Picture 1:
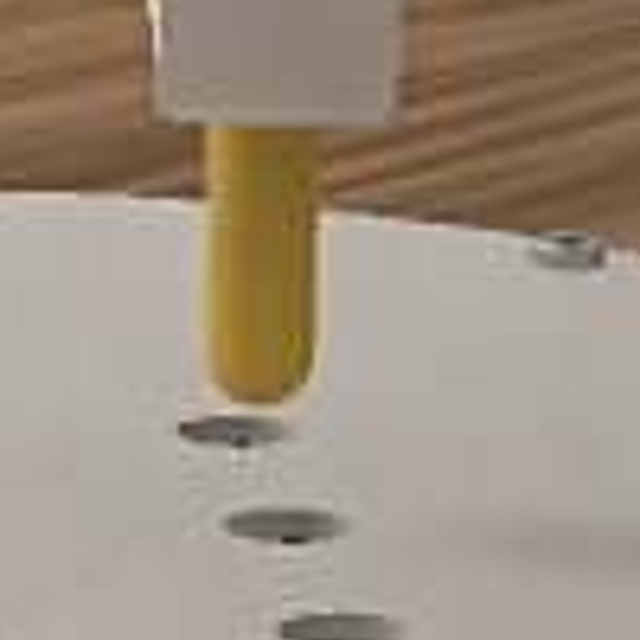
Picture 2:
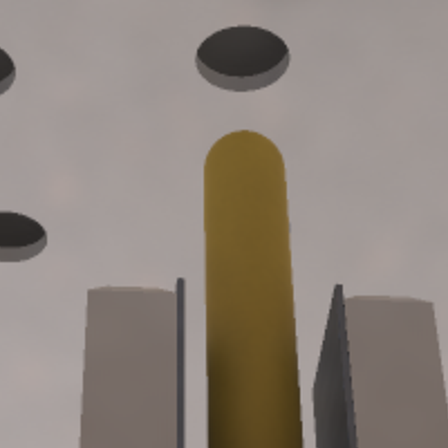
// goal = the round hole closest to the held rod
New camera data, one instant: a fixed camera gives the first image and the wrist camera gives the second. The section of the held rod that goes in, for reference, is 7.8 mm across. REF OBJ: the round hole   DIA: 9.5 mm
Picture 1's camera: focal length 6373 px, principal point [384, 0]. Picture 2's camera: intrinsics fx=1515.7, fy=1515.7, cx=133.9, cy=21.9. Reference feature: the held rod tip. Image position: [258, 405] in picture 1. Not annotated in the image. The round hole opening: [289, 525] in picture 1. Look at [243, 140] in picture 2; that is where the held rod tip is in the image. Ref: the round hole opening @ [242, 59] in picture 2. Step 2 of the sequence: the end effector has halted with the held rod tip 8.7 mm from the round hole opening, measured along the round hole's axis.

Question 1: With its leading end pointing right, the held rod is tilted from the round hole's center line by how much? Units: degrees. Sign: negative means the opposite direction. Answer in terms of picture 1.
0
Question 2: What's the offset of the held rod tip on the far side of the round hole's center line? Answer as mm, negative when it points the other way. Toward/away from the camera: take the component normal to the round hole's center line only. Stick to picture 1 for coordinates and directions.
-0.1
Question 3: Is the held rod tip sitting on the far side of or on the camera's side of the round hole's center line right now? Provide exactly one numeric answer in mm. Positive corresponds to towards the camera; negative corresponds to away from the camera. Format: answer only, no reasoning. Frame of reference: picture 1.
0.1
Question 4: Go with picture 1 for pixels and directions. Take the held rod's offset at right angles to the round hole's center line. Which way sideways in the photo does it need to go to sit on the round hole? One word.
right
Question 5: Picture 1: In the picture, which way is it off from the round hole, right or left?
left
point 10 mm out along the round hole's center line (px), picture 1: [292, 387]
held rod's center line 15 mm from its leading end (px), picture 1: [263, 196]
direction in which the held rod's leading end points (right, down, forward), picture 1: [-0.03, 0.98, 0.17]
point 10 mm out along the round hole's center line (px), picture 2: [245, 134]
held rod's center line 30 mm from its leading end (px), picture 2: [254, 413]
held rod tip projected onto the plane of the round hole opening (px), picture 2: [240, 75]
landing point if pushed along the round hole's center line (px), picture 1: [255, 524]
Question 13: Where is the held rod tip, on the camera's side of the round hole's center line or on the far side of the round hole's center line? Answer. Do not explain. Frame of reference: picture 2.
far side
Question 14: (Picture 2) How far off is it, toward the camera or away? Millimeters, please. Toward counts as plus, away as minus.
-2.4 mm
